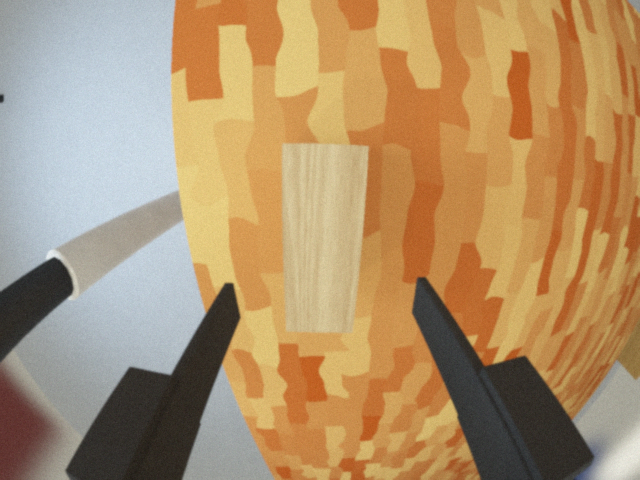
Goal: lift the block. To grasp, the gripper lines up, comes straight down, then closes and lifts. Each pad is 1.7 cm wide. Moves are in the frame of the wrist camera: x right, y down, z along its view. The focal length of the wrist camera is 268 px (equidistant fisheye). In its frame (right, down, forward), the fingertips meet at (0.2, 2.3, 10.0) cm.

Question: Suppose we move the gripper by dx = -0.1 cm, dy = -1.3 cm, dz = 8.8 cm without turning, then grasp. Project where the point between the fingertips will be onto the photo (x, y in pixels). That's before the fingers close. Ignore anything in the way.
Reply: (321, 253)

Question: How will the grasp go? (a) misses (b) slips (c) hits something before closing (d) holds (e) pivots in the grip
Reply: a
